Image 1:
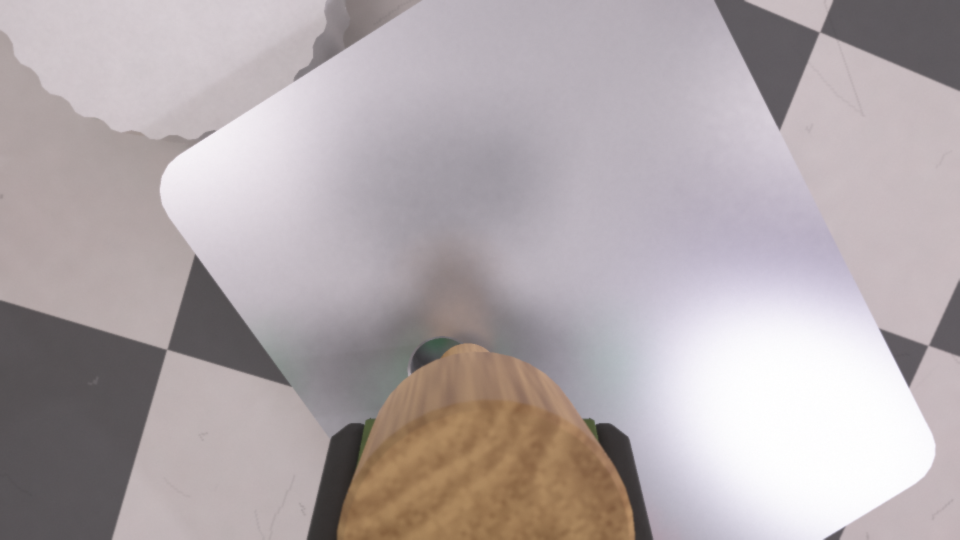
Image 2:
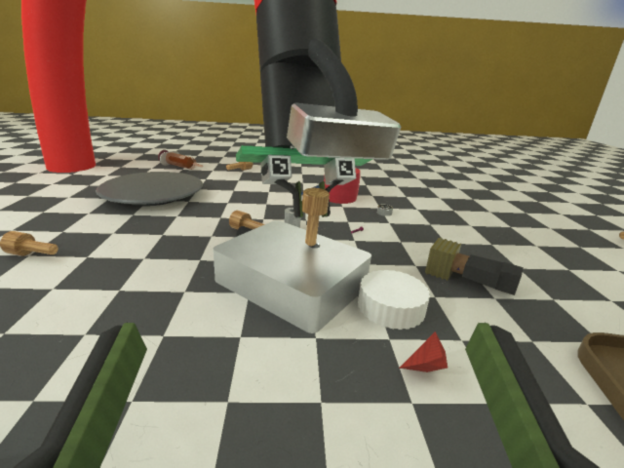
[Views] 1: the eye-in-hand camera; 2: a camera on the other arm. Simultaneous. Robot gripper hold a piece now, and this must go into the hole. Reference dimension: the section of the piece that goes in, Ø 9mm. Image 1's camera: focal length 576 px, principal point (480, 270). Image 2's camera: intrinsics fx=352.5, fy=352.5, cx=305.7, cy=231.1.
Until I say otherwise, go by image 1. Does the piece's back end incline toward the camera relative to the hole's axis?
Yes
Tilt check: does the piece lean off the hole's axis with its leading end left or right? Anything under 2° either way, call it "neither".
neither
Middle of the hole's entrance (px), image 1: (441, 369)
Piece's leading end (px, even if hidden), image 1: (467, 371)
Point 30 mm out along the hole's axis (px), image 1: (445, 470)
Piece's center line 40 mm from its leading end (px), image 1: (483, 511)
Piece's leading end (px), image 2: (310, 244)
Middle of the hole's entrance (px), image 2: (314, 245)
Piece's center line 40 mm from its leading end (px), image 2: (315, 198)
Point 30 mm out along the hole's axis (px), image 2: (316, 211)
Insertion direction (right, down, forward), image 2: [-0.05, 0.91, 0.42]
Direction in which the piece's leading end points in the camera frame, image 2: [-0.09, 0.88, 0.47]
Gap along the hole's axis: 2 mm
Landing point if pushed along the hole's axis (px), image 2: (310, 246)
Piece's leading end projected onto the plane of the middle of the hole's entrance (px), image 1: (466, 368)
